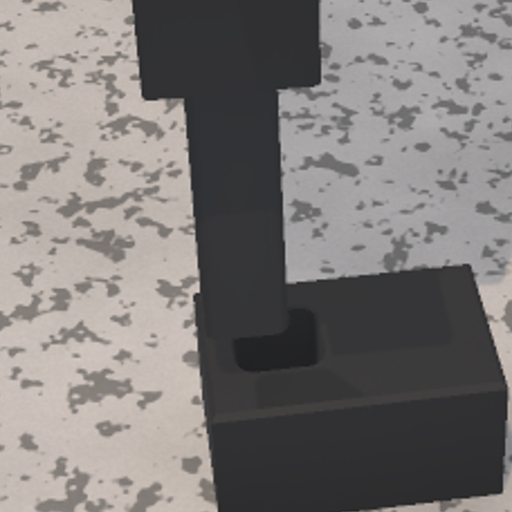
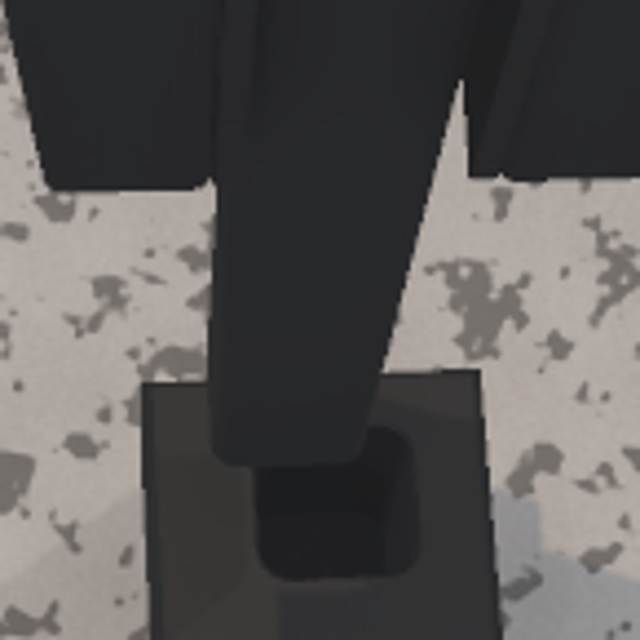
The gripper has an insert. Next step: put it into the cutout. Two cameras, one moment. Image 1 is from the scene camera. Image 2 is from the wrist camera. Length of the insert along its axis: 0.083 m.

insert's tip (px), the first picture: (244, 309)
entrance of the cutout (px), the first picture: (276, 337)
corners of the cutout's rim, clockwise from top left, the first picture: (229, 314), (314, 304), (326, 362), (238, 372)
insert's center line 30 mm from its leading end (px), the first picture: (234, 157)
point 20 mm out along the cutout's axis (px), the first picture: (272, 244)
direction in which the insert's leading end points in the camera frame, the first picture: [0.00, 0.74, 0.67]
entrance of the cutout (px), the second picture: (335, 500)
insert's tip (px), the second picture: (284, 393)
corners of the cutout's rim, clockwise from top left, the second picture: (252, 429), (408, 422), (419, 572), (261, 579)
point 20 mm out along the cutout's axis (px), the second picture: (357, 409)
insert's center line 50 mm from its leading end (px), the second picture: (338, 52)
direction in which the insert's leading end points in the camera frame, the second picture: [0.00, 0.21, 0.98]
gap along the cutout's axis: 11.5 mm
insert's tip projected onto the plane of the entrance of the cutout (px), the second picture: (276, 446)
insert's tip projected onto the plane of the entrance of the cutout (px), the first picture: (247, 362)
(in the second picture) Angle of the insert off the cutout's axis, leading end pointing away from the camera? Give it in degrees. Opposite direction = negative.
0.0
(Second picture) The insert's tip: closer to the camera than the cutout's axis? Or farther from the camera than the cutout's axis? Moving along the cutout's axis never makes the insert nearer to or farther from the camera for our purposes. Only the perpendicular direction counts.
farther
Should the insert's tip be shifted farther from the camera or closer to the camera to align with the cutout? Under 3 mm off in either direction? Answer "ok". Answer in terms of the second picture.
closer
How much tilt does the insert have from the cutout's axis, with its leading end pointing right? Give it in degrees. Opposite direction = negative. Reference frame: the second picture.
0.0
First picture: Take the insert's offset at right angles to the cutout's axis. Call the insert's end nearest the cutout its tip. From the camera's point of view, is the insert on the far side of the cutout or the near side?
The near side
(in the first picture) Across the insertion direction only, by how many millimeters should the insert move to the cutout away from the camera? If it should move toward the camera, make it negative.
+5.4 mm
